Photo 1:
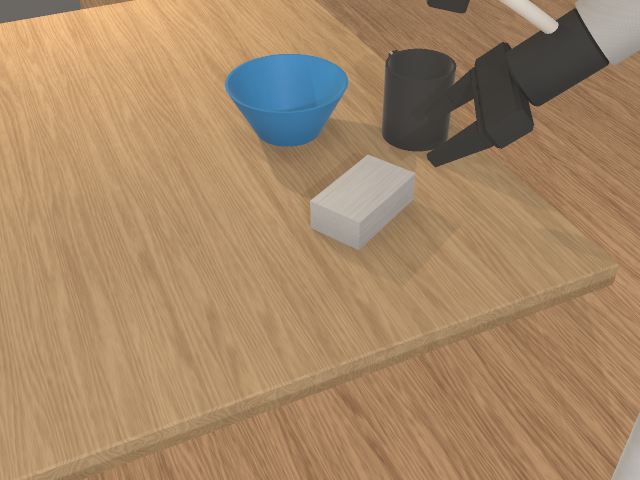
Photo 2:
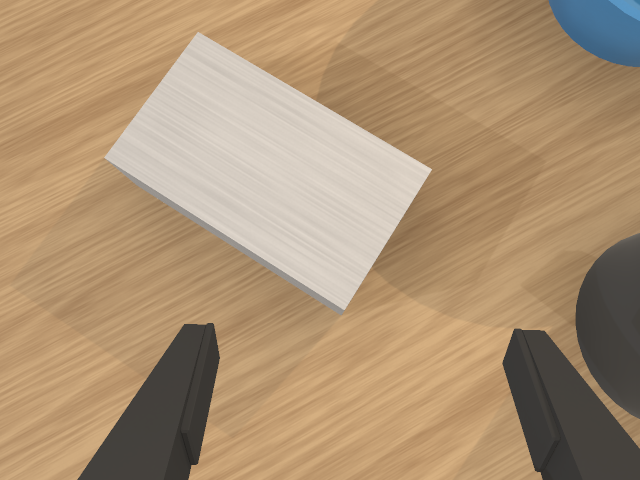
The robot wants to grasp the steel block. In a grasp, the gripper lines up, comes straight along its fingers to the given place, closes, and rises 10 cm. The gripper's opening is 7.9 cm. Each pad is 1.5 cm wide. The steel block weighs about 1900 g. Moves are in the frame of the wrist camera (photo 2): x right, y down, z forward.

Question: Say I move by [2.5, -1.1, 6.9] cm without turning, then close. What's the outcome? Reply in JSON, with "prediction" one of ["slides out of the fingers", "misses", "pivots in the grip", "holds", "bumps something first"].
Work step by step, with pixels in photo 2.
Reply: Open fingertips: [312, 279] and [510, 283]
Their height above the table: 1.4 cm
Way in: a finger hits the steel block at [310, 289].
Answer: {"prediction": "bumps something first"}

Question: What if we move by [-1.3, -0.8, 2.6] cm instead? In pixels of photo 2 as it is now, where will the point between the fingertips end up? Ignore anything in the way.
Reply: [315, 300]
